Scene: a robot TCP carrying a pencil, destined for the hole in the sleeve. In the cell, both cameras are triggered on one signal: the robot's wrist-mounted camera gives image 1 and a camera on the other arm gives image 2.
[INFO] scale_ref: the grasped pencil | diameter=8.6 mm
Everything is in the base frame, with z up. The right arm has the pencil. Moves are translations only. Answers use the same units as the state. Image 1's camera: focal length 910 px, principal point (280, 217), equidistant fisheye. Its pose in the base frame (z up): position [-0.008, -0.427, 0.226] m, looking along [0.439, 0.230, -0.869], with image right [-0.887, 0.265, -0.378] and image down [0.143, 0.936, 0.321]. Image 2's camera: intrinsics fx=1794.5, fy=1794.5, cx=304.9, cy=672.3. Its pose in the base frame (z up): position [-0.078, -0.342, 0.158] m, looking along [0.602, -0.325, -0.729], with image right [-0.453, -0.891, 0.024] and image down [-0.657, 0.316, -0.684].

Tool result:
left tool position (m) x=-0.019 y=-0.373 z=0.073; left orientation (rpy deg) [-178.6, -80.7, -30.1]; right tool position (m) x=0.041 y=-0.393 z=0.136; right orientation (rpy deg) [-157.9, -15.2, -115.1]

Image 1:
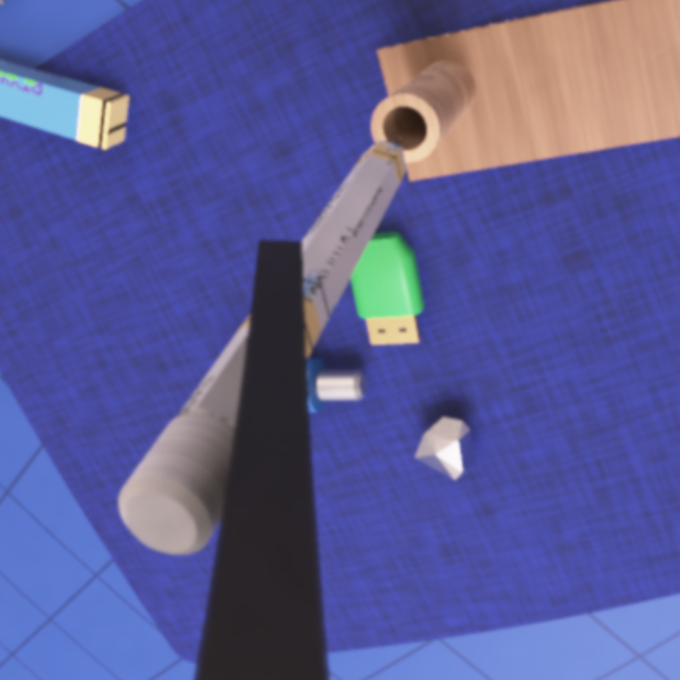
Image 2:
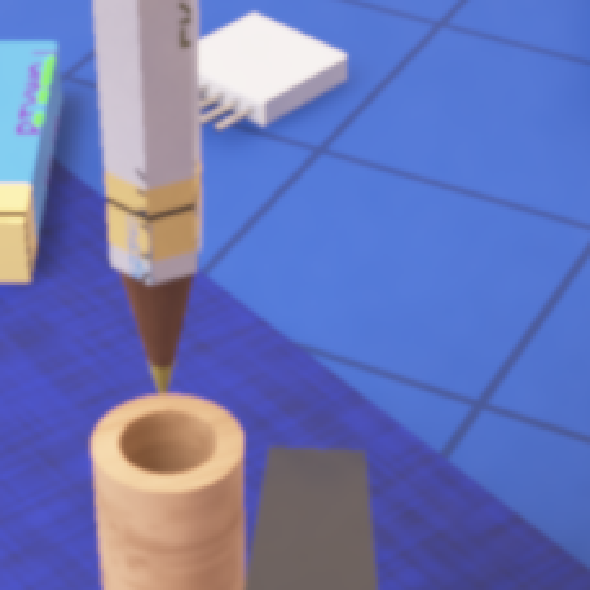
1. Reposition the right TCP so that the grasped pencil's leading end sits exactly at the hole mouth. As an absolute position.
x=0.042 y=-0.394 z=0.129
